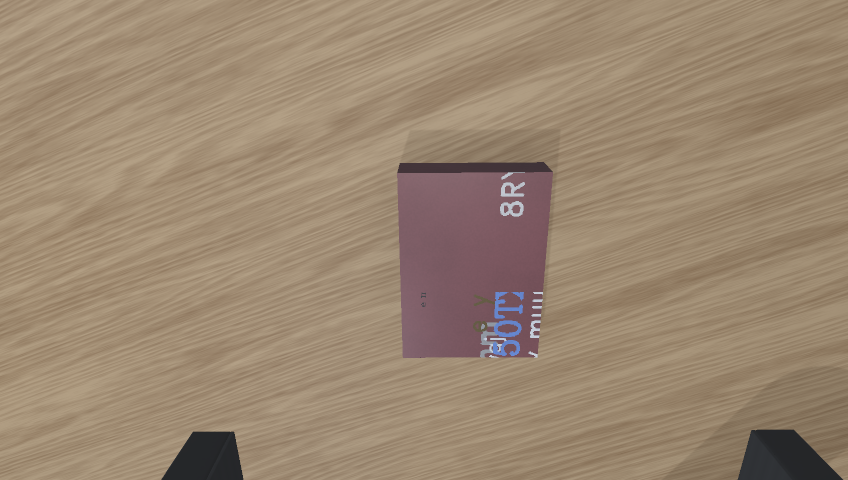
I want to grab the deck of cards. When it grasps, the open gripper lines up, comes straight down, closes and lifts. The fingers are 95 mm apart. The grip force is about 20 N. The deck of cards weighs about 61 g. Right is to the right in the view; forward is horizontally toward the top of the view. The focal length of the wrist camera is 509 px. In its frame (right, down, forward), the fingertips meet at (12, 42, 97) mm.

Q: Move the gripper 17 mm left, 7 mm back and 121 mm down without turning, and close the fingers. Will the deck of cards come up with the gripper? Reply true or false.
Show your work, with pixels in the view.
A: Open fingertips: (302, 248) and (531, 246)
Their height above the table: 6 mm
Way in: a finger hits the deck of cards at (537, 239).
Answer: false
